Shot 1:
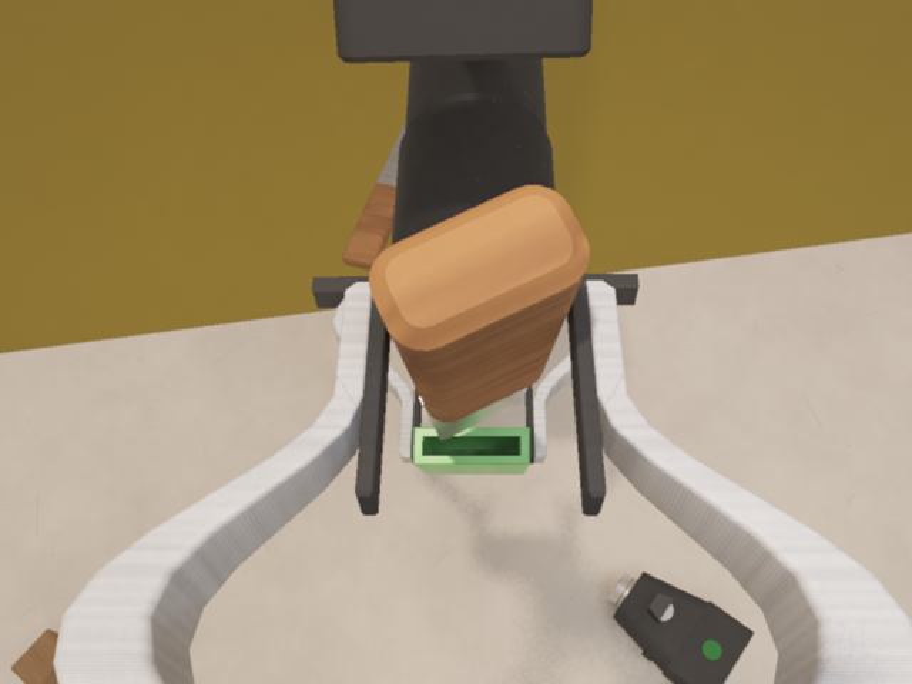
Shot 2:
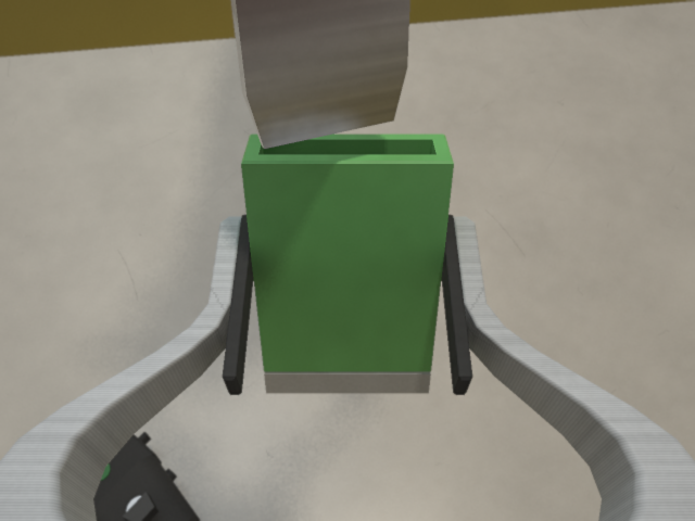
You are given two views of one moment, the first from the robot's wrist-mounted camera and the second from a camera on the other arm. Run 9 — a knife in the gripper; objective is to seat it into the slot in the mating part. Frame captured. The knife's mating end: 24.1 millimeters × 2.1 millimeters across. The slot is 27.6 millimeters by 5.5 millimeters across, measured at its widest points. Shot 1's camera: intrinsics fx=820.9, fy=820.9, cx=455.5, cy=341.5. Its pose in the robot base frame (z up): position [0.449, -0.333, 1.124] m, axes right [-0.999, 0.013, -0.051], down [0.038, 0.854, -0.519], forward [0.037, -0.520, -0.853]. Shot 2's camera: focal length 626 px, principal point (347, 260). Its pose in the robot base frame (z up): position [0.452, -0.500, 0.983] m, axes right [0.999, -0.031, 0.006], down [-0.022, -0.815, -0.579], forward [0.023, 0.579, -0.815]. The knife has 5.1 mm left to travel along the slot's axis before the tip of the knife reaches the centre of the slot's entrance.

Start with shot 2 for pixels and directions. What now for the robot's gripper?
Roll the knife 25° clockwise, as seen from its rear end. Shift the knife 0.0026 m right and 0.0062 m farther from the camera. Then guide it straight in.

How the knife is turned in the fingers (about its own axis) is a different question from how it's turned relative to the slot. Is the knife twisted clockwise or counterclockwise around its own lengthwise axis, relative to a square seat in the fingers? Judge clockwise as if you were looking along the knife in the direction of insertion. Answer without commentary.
counterclockwise
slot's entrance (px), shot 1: (471, 445)
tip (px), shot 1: (479, 421)
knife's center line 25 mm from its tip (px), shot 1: (479, 409)
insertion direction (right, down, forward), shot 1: [0.05, 0.21, 0.98]
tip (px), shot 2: (330, 133)
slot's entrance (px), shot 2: (347, 146)
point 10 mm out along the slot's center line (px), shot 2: (347, 85)
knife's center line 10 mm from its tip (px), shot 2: (327, 64)
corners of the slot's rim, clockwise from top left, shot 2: (262, 139), (432, 139), (436, 154), (258, 154)
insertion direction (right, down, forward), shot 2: [0.00, 0.81, 0.58]
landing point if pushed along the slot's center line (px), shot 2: (330, 164)
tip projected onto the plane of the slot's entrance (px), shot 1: (480, 423)

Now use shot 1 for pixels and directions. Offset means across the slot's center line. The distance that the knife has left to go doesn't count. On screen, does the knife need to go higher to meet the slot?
No

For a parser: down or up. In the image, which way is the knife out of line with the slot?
up

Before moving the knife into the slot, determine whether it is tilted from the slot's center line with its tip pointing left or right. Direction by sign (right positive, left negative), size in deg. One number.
-1
